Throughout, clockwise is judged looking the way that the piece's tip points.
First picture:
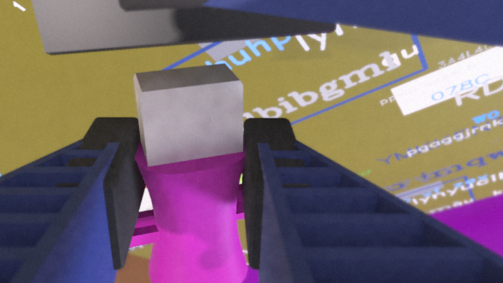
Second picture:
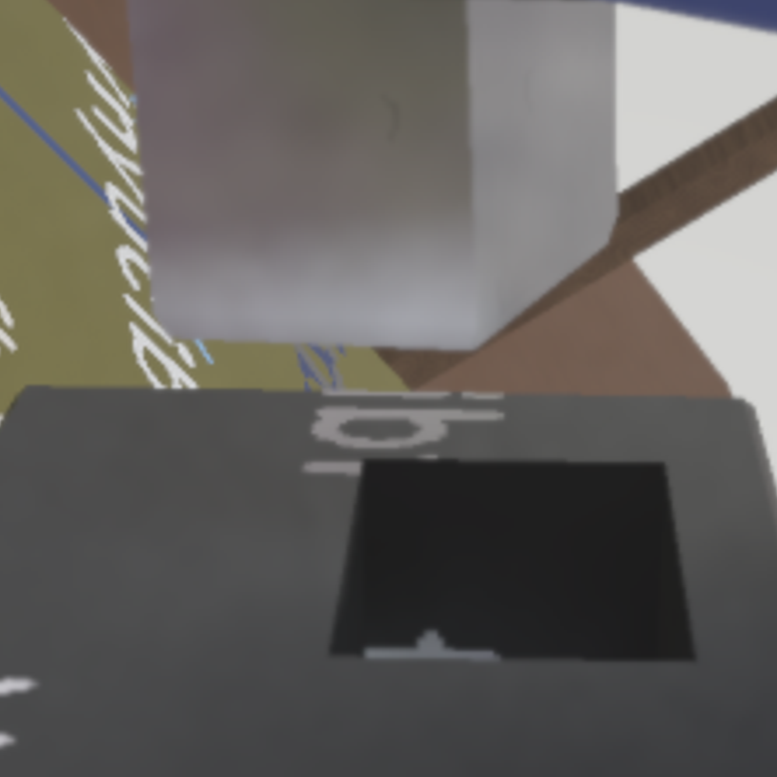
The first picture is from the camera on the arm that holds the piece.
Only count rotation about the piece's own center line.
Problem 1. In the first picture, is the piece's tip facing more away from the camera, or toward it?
Toward

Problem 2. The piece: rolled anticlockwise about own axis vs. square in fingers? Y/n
No

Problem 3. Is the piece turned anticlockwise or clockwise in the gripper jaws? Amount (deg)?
15.3 deg clockwise
